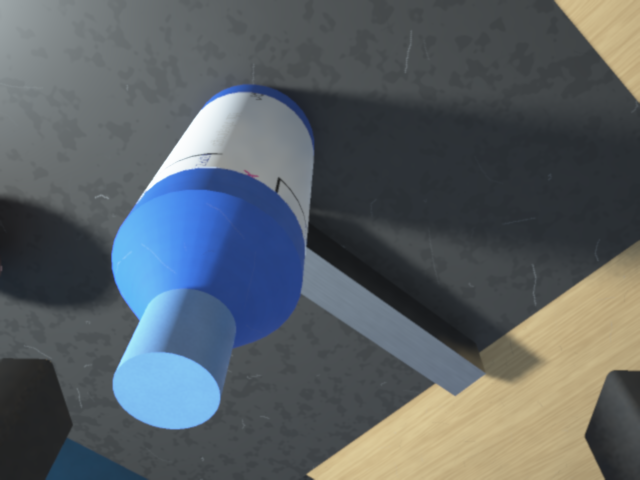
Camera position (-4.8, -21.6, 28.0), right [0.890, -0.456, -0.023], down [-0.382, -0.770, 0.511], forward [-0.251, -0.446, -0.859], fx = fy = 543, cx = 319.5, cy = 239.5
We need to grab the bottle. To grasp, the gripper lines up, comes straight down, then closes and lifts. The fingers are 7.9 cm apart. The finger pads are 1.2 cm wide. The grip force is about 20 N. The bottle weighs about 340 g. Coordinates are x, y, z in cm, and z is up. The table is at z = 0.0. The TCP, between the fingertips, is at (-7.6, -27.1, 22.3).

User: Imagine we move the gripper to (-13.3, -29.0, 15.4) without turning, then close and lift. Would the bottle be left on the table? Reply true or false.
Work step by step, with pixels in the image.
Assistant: Open fingertips: (57, 322) and (319, 326)
Their height above the table: 15.4 cm
Way in: clear.
The fingers overlap it by 2.5 cm from their tips.
Width at the pads: 2.7 cm
Once gripped, the pads press on it head-on.
Weight: about 340 g
Center of mass: (232, 206), 0.2 cm horizontally from the middle of where it's gripped
The pads can hold that.
Answer: false

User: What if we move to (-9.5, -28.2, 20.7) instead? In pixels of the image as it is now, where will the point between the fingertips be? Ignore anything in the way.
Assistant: (267, 403)

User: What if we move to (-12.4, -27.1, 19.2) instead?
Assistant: (133, 359)
